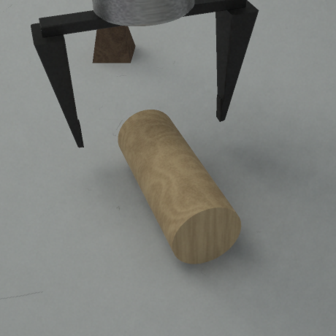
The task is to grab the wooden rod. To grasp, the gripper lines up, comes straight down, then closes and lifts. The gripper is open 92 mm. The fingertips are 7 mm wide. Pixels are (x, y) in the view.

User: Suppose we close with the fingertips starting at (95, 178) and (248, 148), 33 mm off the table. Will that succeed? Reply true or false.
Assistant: false
